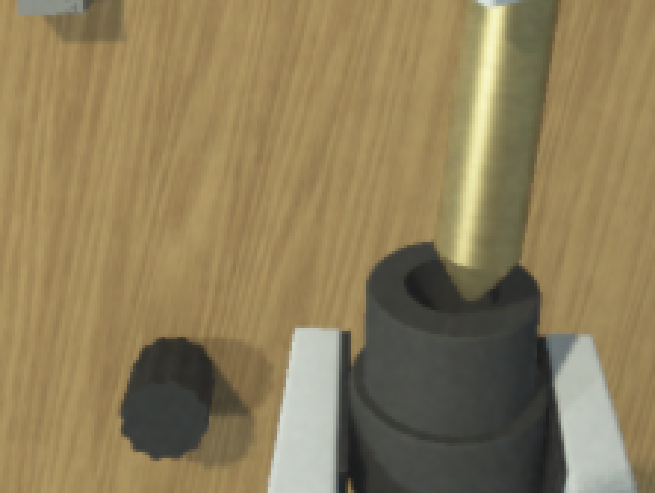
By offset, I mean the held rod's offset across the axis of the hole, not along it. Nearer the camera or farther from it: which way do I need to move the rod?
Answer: Farther from it.

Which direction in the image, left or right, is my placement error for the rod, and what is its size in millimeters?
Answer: Right, 2 mm

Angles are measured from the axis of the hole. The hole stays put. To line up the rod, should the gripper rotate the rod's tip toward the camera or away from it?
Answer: Rotate the tip 7° away from the camera.

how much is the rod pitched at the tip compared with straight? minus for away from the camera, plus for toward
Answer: +7°

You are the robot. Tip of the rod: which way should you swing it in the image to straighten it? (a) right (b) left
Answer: a

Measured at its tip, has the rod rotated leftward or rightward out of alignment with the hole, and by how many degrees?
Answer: Leftward, 4°
